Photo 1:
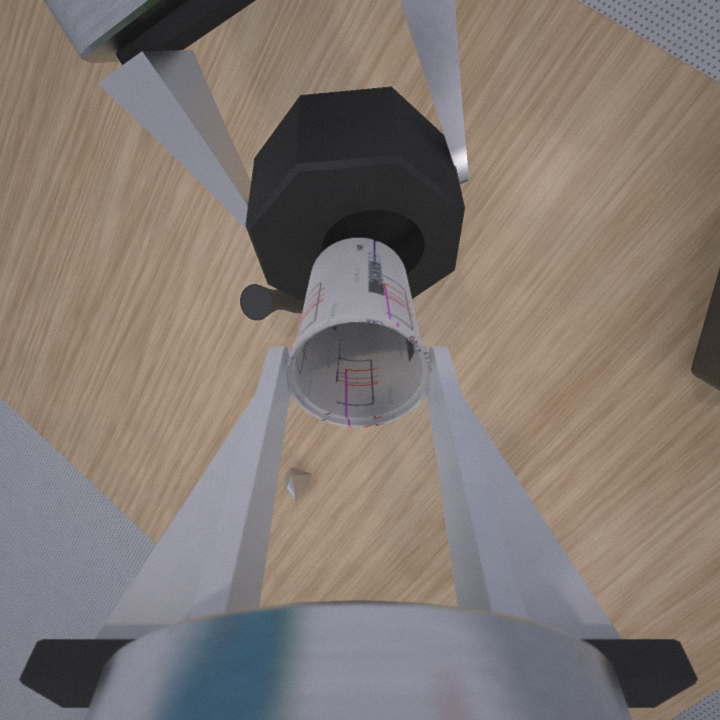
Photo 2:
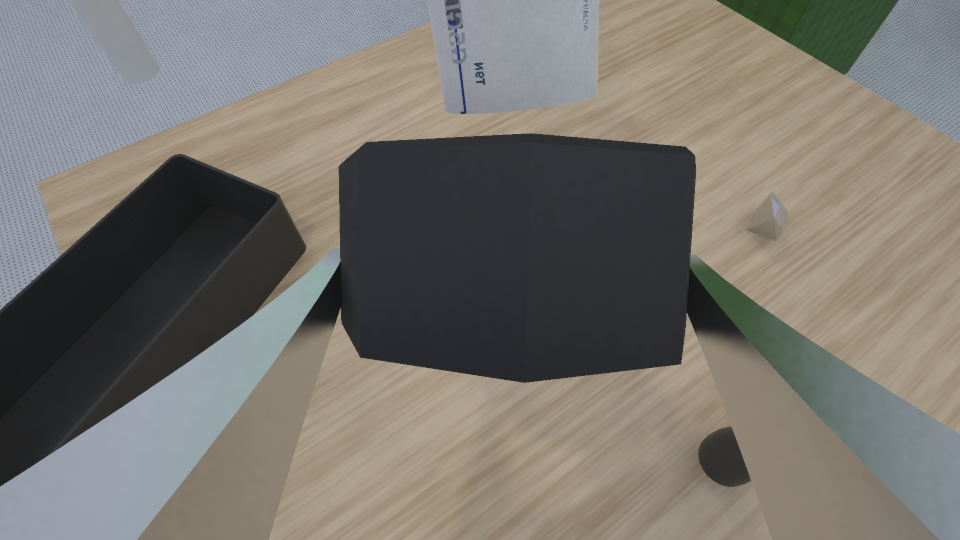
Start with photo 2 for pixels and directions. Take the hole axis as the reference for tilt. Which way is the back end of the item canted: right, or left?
It's canted left.

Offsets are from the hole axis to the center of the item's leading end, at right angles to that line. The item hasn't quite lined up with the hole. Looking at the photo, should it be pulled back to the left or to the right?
It should be pulled back to the left.

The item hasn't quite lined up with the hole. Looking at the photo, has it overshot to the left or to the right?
It has overshot to the right.

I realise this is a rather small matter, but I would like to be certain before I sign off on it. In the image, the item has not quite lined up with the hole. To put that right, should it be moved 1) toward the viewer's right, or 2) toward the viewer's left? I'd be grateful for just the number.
2

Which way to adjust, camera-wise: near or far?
Far.

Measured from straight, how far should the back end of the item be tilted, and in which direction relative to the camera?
17.9°, away from the camera

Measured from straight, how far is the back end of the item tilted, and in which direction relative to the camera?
17.9°, toward the camera

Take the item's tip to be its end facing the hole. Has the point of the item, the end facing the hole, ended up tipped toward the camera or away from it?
Away from it
